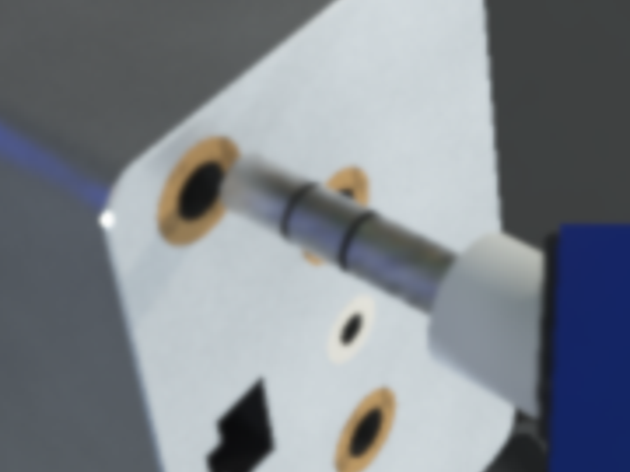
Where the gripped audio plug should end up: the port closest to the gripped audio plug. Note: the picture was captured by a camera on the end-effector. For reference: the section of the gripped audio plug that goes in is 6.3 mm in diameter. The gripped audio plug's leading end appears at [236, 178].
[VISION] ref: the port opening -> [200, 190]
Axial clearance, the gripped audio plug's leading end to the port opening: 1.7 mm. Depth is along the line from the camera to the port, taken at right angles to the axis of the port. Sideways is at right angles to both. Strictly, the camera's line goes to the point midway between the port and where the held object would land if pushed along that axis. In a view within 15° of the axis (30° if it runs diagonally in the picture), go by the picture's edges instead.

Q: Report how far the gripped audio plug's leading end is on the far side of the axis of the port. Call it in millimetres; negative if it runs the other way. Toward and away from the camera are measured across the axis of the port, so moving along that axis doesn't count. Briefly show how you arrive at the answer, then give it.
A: Tip at [236, 178], port at [200, 190]
Gap along the axis ≈ 1.7 mm
Pushed straight in, it lands at [224, 171]
Its miss has a component of 11.6 px further from the camera
Scale that way ≈ 5.76 px/mm
Offset = 11.6 / 5.76 = 2.0 mm
Answer: 2.0

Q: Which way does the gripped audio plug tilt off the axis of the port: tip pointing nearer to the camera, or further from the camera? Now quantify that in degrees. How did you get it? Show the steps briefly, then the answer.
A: Tip at [236, 178]
30 mm back along its center line: [470, 298]
If it were straight, that would be at [470, 298]
The difference has a component of 0.0 px further from the camera
At about 4.82 px/mm, that's 0.0 / 4.82 = 0.0 mm
Its rear end leans asin(0.0 / 30) = 0° that way
Answer: 0°

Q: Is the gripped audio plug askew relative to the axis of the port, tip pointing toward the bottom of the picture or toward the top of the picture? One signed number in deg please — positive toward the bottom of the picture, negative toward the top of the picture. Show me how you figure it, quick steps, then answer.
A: Tip at [236, 178]
30 mm back along its center line: [470, 298]
If it were straight, that would be at [470, 298]
The difference has a component of 0.0 px toward the top of the picture
At about 11.25 px/mm, that's 0.0 / 11.25 = 0.0 mm
Its rear end leans asin(0.0 / 30) = 0° that way
Answer: 0

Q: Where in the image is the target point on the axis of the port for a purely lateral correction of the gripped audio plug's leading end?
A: [212, 197]
